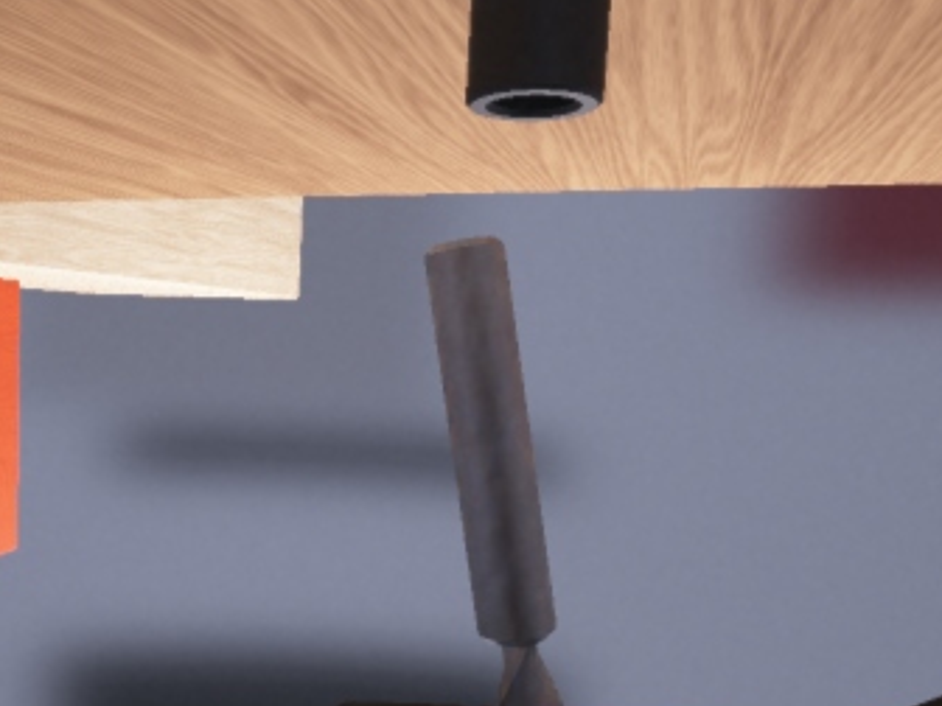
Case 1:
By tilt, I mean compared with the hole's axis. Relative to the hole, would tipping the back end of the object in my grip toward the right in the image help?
No
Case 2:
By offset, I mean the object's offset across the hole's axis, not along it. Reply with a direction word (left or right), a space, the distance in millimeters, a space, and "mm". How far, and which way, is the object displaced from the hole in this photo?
left 5.1 mm
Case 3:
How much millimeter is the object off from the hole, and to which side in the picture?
5.1 mm to the left
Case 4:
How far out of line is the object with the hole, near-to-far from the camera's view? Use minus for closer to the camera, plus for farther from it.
-5.2 mm
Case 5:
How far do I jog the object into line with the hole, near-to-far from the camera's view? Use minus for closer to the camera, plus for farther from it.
+5.2 mm
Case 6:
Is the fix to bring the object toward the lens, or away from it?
Away from the lens, 5.2 mm.
